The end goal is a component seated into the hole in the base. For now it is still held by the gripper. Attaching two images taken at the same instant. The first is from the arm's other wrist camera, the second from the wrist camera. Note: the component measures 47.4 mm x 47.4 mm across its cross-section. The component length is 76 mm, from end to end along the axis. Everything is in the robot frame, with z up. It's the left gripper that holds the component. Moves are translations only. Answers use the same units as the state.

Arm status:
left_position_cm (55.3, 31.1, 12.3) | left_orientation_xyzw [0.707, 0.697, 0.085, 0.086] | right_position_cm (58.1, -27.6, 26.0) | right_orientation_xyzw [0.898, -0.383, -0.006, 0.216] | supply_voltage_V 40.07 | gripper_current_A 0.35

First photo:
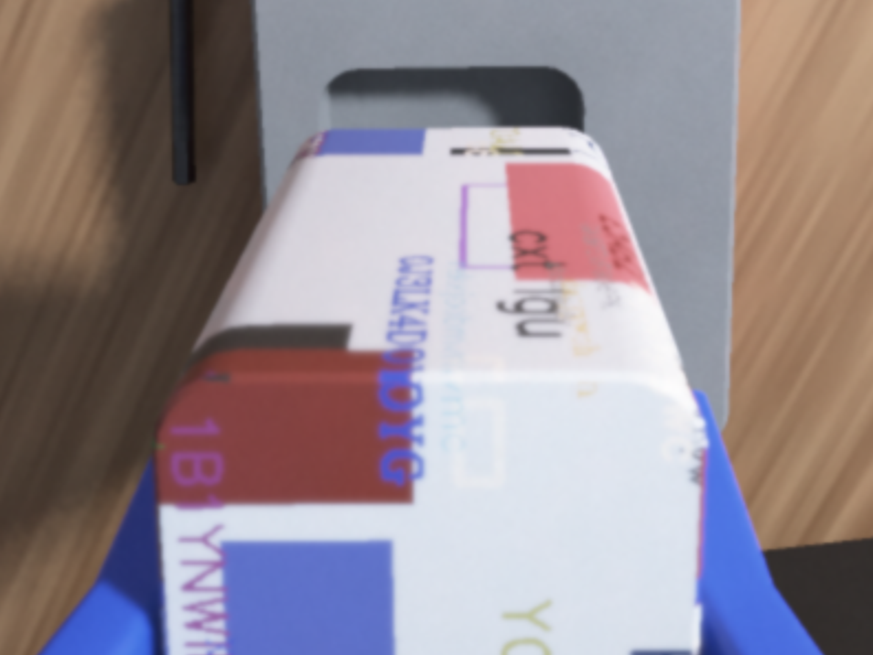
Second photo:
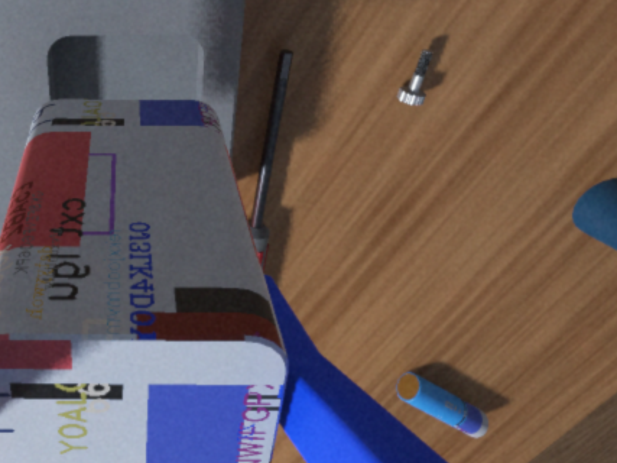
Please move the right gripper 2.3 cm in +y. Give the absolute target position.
(58.1, -25.3, 26.0)
